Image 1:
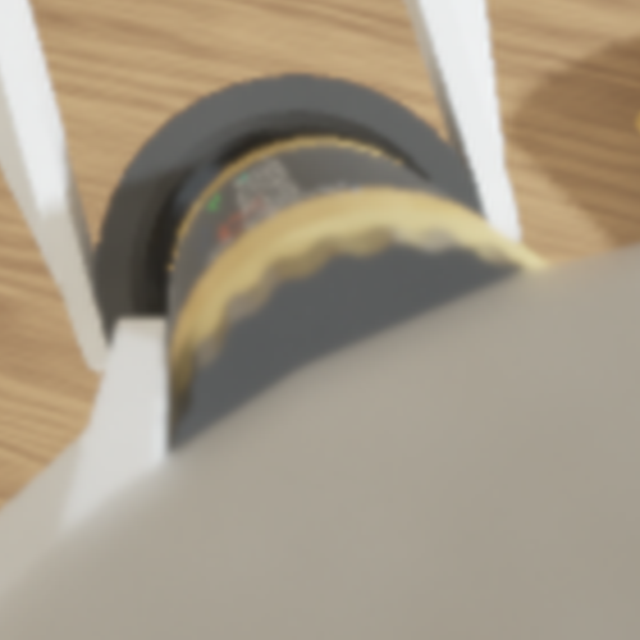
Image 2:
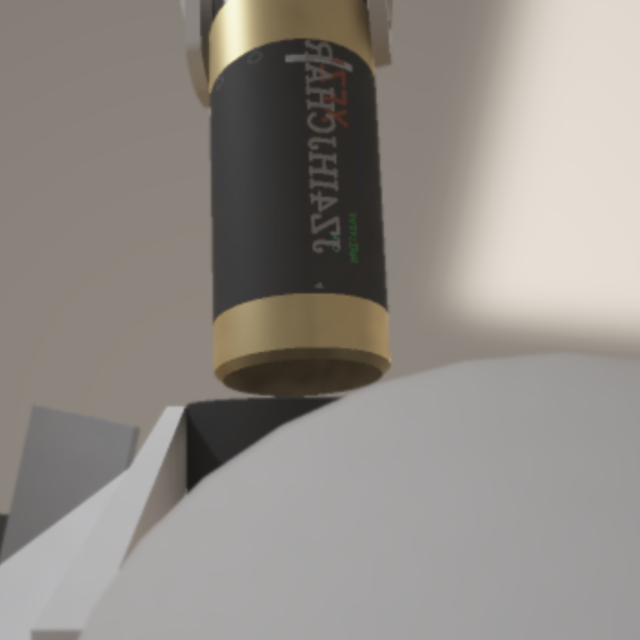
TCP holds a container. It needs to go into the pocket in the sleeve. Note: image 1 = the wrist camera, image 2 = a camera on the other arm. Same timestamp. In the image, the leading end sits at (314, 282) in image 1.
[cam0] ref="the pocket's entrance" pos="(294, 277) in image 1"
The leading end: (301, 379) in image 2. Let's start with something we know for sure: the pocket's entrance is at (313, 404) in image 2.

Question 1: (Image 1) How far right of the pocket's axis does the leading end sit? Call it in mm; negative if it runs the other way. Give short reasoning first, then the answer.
Leading end at (314, 282), pocket at (294, 277)
Gap along the axis ≈ 6.2 mm
Pushed straight in, it lands at (313, 281)
Its miss has a component of 19.5 px right
Scale that way ≈ 6.54 px/mm
Offset = 19.5 / 6.54 = 3.0 mm
Final answer: +3.0

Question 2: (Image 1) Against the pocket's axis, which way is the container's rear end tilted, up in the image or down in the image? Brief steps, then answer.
Leading end at (314, 282)
30 mm back along its center line: (332, 319)
If it were straight, that would be at (318, 289)
The difference has a component of 29.7 px down in the image
At about 7.64 px/mm, that's 29.7 / 7.64 = 3.9 mm
Its rear end leans asin(3.9 / 30) = 7° that way, so its leading end points up in the image
Final answer: Down

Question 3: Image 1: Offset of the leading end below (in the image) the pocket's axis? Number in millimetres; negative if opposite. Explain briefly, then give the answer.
Leading end at (314, 282), pocket at (294, 277)
Gap along the axis ≈ 6.2 mm
Pushed straight in, it lands at (313, 281)
Its miss has a component of 4.0 px down in the image
Scale that way ≈ 6.53 px/mm
Offset = 4.0 / 6.53 = 0.6 mm
Final answer: +0.6

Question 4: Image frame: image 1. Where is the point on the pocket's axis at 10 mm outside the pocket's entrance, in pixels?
(294, 279)

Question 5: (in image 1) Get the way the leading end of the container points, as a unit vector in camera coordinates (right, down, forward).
[0.00, -0.22, 0.98]

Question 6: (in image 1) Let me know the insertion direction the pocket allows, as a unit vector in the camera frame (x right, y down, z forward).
[0.06, -0.09, 0.99]

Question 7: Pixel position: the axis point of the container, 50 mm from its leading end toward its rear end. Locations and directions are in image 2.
(294, 188)

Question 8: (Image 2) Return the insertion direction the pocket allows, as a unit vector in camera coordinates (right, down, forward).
[0.00, 1.00, 0.01]

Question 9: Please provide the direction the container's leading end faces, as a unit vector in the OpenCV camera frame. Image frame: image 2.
[0.02, 0.99, -0.13]

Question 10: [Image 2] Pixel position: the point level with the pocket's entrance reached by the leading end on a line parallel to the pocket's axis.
(301, 405)

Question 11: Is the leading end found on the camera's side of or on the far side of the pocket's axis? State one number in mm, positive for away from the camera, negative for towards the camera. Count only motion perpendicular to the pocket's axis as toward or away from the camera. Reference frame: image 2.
+1.1

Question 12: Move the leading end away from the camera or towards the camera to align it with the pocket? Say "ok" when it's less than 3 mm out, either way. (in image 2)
ok
